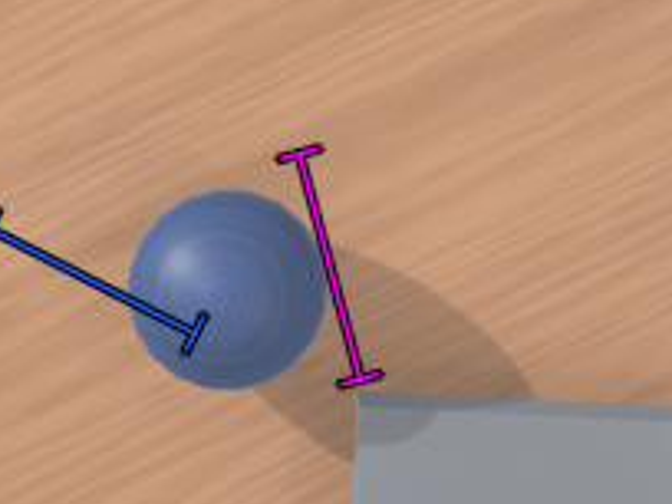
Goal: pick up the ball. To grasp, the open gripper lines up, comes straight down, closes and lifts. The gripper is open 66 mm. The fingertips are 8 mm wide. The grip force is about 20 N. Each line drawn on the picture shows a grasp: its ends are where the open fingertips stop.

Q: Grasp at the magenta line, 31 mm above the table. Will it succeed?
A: No.
